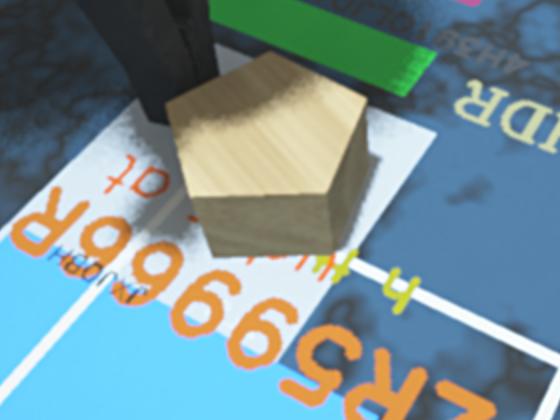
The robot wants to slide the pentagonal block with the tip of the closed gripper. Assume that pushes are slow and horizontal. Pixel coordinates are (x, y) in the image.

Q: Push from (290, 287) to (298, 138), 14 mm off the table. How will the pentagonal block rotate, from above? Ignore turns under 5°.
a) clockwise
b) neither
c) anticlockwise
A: c
